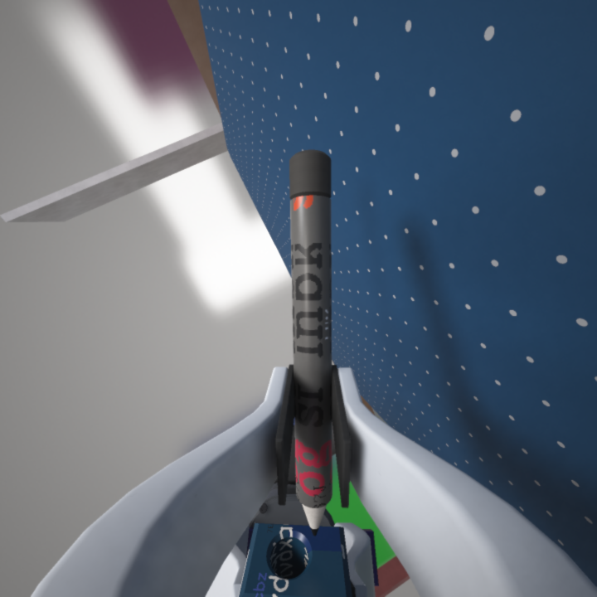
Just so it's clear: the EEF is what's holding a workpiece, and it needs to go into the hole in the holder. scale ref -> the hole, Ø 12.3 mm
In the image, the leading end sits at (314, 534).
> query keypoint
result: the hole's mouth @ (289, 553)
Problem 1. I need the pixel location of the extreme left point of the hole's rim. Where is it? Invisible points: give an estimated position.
(270, 553)

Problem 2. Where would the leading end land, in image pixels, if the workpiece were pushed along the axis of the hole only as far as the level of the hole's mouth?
(314, 550)

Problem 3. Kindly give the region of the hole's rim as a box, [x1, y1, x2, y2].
[270, 533, 308, 575]

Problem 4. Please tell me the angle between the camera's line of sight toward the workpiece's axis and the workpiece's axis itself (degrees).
41°

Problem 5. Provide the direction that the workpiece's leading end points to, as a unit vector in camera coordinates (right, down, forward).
[0.02, 0.99, 0.11]

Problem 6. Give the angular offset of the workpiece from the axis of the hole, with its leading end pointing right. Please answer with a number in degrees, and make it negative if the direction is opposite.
0

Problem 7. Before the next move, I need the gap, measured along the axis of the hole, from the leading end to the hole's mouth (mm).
6.0 mm

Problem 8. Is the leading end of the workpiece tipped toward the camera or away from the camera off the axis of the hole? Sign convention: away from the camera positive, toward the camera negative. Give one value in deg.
0
